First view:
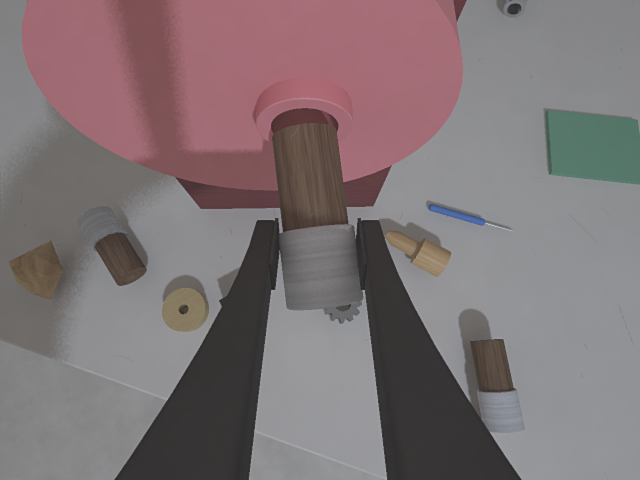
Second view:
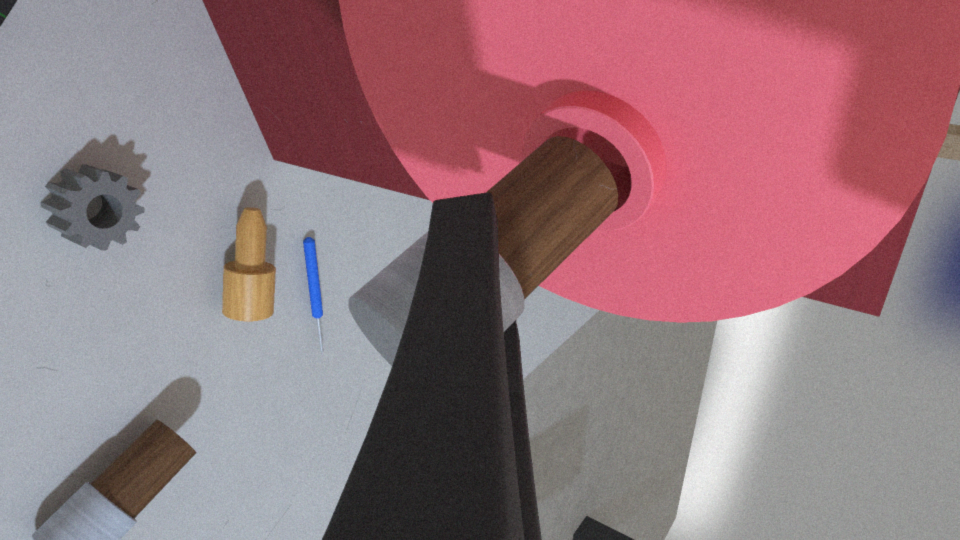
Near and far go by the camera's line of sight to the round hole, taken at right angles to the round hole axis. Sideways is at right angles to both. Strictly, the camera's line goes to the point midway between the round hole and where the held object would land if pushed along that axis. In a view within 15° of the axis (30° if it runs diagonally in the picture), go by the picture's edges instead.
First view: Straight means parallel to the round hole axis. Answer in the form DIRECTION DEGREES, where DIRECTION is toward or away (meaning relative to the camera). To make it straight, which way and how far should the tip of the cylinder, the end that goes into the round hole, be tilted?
away 12

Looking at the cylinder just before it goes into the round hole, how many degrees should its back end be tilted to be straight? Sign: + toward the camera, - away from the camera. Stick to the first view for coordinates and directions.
+12°

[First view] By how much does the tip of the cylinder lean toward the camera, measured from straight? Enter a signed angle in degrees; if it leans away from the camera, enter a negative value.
12°

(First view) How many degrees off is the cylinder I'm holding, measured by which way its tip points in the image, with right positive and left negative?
-6°

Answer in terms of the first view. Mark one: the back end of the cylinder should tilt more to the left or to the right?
left

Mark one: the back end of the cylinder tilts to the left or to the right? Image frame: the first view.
right
